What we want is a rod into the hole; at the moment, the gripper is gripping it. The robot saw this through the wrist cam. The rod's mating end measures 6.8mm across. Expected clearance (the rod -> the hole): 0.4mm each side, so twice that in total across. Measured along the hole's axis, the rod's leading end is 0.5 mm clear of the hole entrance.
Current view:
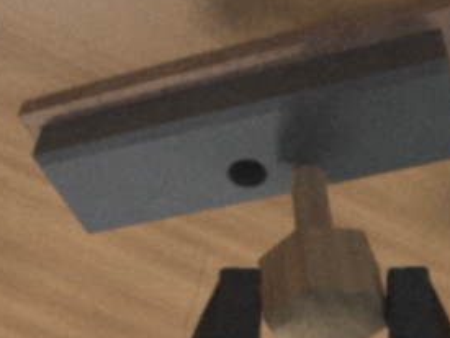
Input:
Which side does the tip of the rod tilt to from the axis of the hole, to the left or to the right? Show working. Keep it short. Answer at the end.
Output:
Tip at (306,177)
30 mm back along its center line: (325,303)
If it were straight, that would be at (305,305)
The difference has a component of 19.8 px to the right
At about 5.95 px/mm, that's 19.8 / 5.95 = 3.3 mm
Its back end leans asin(3.3 / 30) = 6° that way, so its tip points to the left
Answer: Left
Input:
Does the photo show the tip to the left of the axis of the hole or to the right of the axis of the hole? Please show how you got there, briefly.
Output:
Tip at (306,177), hole at (247,174)
Gap along the axis ≈ 0.5 mm
Pushed straight in, it lands at (306,175)
Its miss has a component of 59.4 px to the right
Scale that way ≈ 5.23 px/mm
Offset = 59.4 / 5.23 = 11.4 mm
Answer: Right
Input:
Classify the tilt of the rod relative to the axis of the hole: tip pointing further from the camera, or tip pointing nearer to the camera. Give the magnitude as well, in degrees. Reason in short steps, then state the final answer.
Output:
If it were straight, the rod would be seen about 46° from end-on
It's seen about 46° from end-on
Its back end leans 46 - 46 = 0°
Answer: 0 deg
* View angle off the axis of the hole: 46 deg
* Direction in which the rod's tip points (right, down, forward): [-0.11, -0.68, 0.72]
